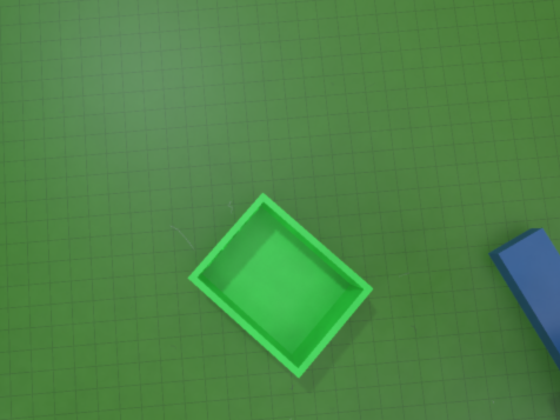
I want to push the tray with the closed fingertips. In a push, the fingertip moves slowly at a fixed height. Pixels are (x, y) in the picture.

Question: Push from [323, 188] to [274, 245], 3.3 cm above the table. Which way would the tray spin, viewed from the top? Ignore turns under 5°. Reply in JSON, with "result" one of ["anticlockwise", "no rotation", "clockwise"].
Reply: {"result": "anticlockwise"}
